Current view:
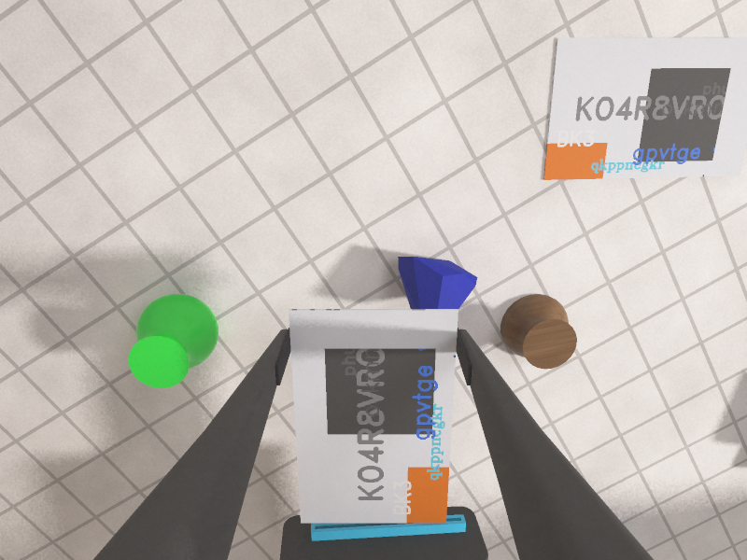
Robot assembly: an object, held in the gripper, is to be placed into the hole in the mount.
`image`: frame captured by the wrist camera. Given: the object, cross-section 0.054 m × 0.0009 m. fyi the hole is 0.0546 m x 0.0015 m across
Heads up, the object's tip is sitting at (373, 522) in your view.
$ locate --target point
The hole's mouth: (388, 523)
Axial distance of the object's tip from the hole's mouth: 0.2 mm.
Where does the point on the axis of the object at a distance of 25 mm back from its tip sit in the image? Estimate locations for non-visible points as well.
(373, 467)

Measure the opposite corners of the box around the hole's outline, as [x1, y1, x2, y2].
[317, 517, 459, 528]

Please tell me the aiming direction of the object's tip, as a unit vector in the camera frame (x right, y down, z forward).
[0.00, 0.94, 0.33]

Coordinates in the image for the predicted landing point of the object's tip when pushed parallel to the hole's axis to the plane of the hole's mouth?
(373, 523)

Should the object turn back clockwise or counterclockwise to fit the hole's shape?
counterclockwise

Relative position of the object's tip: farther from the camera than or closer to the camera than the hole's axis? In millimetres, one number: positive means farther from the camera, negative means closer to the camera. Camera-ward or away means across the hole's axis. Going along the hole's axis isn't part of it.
0.0

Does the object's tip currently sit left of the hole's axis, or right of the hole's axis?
Left

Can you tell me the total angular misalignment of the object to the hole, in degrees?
0
